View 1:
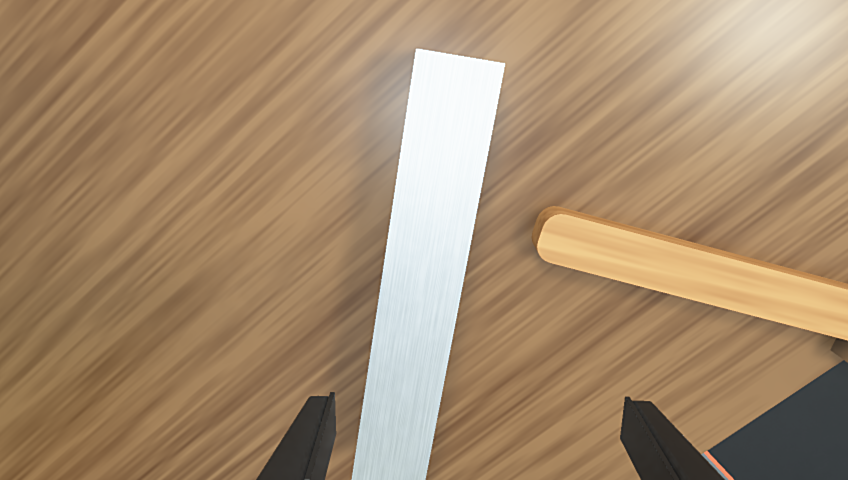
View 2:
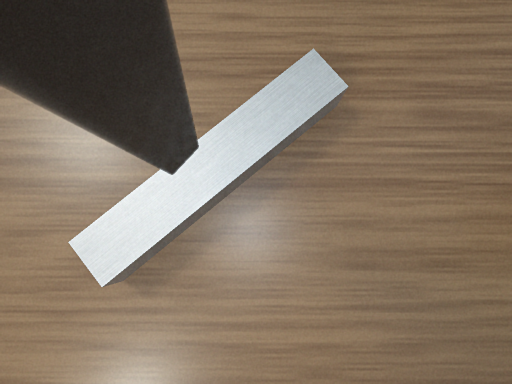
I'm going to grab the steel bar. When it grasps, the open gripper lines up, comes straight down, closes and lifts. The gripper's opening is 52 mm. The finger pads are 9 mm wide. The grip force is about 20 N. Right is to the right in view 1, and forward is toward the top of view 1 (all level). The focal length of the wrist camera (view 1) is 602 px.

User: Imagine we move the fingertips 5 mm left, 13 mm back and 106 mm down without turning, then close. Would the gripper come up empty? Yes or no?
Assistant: No
